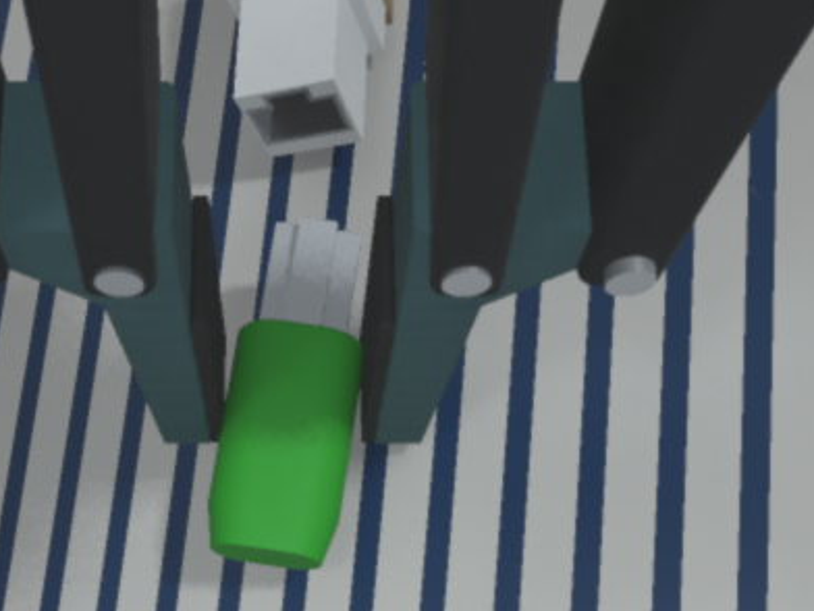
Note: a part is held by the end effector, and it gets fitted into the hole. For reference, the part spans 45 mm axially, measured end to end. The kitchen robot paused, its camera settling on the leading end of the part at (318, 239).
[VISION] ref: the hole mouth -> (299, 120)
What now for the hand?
Tilt the part's back end 6 deg right, pivoting on its tip. Roll it 20 deg counterclockwise, as seen from its back end. Shift the part 3.6 mm left. Then guide it straight in.
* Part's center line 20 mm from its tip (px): (296, 374)
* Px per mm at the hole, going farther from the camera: 4.5
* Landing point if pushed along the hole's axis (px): (325, 120)
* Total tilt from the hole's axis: 6 deg
